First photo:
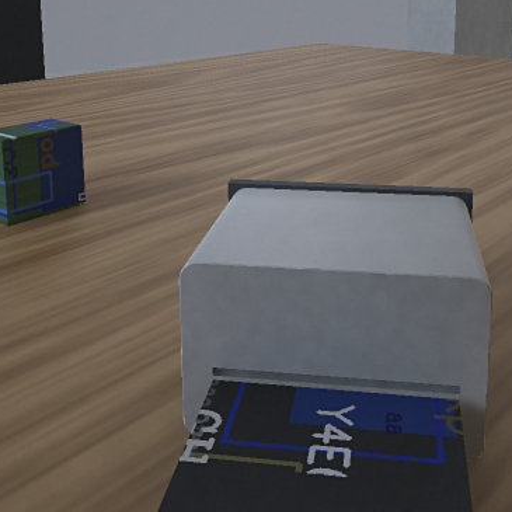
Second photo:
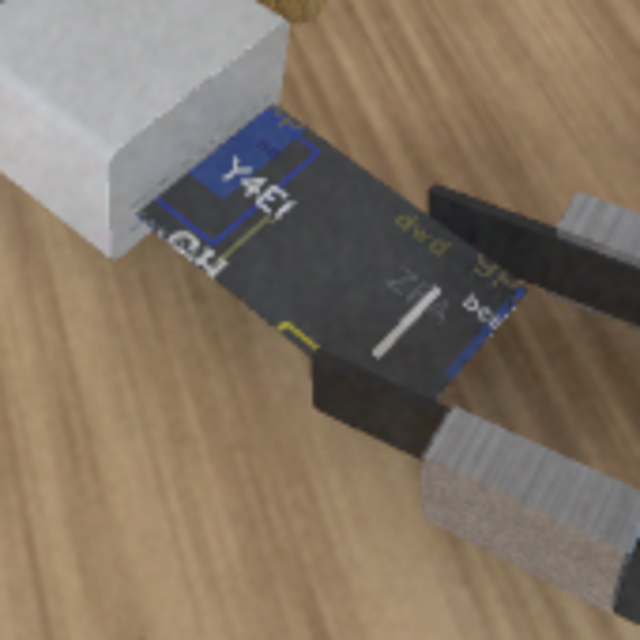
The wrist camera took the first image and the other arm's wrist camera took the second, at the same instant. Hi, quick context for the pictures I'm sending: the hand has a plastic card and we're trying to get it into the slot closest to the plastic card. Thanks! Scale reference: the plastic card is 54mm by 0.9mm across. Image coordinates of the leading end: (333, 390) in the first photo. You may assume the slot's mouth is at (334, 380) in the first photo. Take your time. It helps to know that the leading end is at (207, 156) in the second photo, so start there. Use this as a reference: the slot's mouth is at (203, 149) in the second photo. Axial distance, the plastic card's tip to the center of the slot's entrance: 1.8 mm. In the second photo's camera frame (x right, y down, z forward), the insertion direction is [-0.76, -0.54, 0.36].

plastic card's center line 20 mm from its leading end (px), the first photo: (323, 452)
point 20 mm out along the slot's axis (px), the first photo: (325, 436)
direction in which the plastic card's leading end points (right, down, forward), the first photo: [0.15, -0.22, 0.96]
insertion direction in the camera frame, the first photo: [0.14, -0.18, 0.97]
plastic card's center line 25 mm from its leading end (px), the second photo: (278, 210)
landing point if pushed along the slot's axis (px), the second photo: (202, 152)
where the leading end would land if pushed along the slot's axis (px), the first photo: (333, 386)
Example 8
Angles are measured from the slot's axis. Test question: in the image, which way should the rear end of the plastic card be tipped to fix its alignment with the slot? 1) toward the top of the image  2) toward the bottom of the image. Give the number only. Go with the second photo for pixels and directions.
1
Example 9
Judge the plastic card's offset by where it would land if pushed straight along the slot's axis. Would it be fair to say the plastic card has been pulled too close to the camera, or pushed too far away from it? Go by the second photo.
pushed
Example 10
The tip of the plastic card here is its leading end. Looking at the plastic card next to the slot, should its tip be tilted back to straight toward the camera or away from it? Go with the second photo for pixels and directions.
Its tip should be tilted back away from the camera.
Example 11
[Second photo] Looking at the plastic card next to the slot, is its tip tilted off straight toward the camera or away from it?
Its tip is tilted off toward the camera.
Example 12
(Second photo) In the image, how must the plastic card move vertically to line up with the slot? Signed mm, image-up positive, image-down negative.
+0.8 mm
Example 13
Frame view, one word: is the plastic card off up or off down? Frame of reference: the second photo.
down
